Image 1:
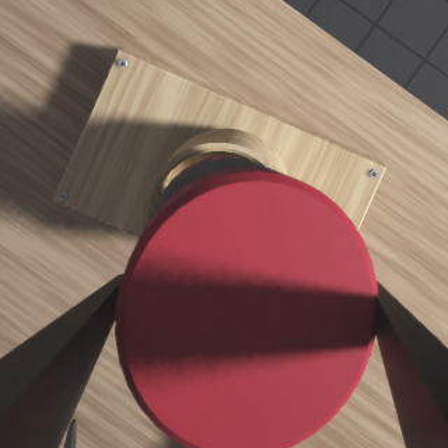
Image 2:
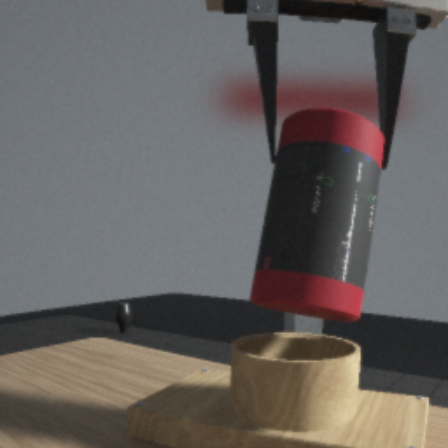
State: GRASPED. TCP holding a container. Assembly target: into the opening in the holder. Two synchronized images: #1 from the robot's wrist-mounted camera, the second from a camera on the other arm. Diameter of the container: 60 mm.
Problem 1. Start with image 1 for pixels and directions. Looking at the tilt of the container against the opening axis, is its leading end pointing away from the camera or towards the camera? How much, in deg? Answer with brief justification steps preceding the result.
Leading end at [222, 227]
50 mm back along its center line: [232, 253]
If it were straight, that would be at [207, 285]
The difference has a component of 35.4 px towards the camera
At about 3.0 px/mm, that's 35.4 / 3.0 = 11.8 mm
Its rear end leans asin(11.8 / 50) = 14° that way, so its leading end points away from the camera
Final answer: 14° away
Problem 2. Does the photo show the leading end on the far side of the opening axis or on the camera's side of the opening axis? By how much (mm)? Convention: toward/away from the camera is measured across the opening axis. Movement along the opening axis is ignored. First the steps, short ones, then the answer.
Image 1: leading end at [222, 227], opening at [218, 217]
Image 2: leading end at [303, 312], opening at [295, 345]
Let g be the gap along the axis, d the offset away from image 1's camera, and s the offset to the right in image 1
s ≈ 3.3 mm
In image 1 it looks 3.2 mm out along the axis: 0.36 g + 0.93 d - 0.02 s = 3.2
In image 2 it looks 18.0 mm out along the axis: 0.98 g - 0.22 d - 0.04 s = 18.0
Solving: g = 17.7 mm, d = -3.4 mm
Final answer: 3.4 mm to the camera's side
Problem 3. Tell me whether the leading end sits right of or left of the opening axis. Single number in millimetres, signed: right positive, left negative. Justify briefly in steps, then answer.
Leading end at [222, 227], opening at [218, 217]
Gap along the axis ≈ 17.8 mm
Pushed straight in, it lands at [226, 212]
Its miss has a component of 7.0 px right
Scale that way ≈ 2.14 px/mm
Offset = 7.0 / 2.14 = 3.3 mm
Final answer: 3.3
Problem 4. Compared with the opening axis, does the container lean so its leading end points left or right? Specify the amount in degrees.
6° left
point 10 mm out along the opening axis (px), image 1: [215, 225]
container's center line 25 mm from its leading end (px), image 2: [311, 267]
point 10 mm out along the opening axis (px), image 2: [296, 327]
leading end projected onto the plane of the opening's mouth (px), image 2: [302, 344]
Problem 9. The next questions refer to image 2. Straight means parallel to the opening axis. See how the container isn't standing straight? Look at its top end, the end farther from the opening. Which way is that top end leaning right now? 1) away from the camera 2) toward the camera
1
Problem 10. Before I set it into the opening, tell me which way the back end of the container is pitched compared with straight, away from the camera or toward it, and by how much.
Away from the camera by 13°
